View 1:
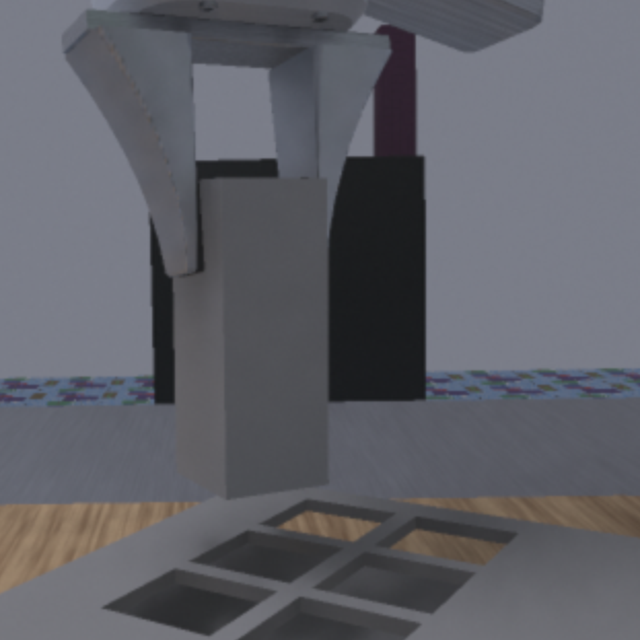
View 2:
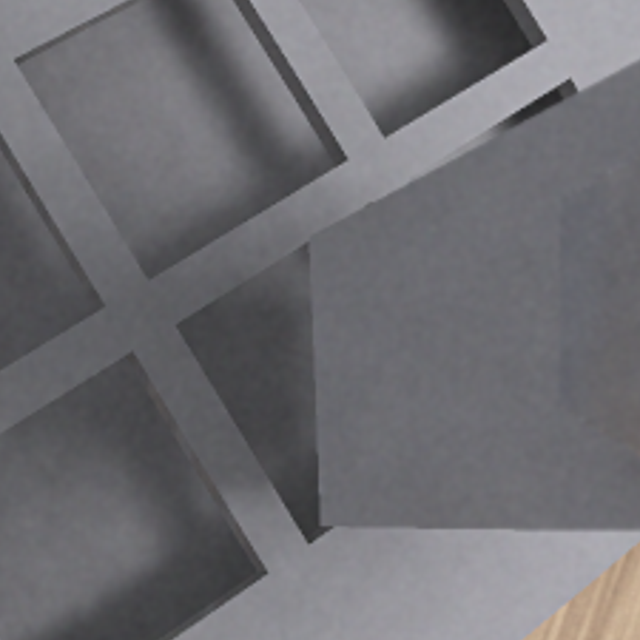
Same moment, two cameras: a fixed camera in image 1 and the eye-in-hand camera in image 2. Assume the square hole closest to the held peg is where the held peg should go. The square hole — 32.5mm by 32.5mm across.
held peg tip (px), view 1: (250, 478)
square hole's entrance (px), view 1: (267, 554)
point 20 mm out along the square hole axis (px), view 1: (266, 485)
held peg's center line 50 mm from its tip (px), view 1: (248, 303)
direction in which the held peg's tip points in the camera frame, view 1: [0.02, 1.00, 0.09]
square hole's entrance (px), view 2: (343, 369)
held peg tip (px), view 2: (444, 378)
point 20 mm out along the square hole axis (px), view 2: (411, 351)
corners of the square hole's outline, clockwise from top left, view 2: (175, 324), (373, 201), (495, 409), (308, 545)
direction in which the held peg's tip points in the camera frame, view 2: [-0.25, 0.14, 0.96]
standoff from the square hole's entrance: 21.8 mm
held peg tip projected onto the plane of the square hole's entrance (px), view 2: (366, 394)
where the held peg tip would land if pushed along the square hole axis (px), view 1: (251, 552)

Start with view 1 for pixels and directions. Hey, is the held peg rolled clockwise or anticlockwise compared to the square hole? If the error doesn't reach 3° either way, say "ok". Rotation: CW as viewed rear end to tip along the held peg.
clockwise

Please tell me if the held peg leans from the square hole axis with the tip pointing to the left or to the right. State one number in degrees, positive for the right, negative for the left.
-0.3

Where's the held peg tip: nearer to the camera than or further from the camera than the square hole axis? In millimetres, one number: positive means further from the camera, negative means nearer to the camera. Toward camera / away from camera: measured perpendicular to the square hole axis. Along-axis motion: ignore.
1.4

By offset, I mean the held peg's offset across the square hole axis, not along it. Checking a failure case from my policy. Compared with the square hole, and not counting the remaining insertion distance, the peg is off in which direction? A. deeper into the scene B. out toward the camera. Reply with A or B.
A
